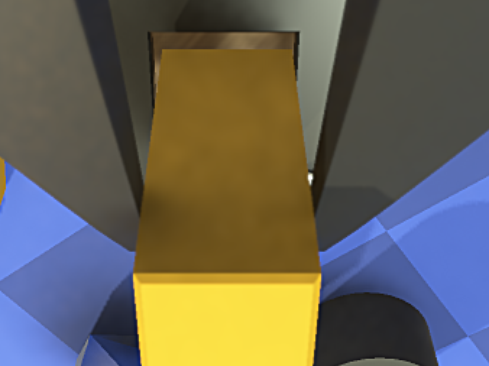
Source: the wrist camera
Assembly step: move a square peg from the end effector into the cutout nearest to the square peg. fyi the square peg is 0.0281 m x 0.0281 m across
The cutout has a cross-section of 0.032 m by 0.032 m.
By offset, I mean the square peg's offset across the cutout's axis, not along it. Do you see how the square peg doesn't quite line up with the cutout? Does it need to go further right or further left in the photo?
It needs to go further left.
